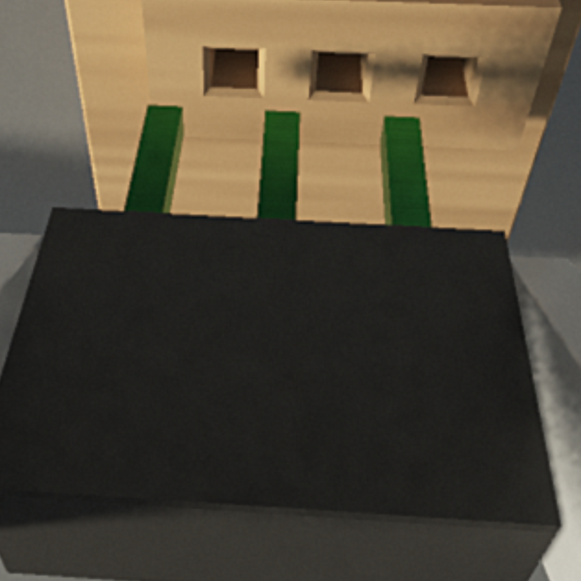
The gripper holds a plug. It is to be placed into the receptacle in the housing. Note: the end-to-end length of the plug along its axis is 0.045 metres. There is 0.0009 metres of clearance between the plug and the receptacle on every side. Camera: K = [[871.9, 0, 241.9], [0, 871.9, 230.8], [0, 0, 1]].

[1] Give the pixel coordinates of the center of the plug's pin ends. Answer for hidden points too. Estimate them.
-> (282, 124)
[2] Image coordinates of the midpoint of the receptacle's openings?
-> (341, 76)
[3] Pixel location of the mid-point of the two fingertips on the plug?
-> (269, 330)
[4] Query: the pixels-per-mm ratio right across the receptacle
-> 9.0
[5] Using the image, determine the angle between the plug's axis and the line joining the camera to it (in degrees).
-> 40 degrees
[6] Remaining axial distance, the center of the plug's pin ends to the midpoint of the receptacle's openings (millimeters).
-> 10.2 mm
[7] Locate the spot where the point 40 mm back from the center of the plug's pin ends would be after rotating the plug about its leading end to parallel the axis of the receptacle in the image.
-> (267, 485)
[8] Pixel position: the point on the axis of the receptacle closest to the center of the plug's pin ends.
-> (343, 136)
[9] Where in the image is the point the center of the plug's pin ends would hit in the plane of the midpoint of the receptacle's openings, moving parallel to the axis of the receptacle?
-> (284, 65)
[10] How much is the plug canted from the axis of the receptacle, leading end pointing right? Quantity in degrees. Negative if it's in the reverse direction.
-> +1
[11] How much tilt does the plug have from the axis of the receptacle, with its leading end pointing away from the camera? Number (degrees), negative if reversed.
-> 0
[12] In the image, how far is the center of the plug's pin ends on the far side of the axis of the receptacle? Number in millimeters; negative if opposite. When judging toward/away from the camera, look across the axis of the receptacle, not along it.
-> -1.6
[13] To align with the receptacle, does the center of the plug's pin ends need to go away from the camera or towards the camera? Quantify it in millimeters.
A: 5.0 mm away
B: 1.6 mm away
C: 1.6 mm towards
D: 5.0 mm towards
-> B
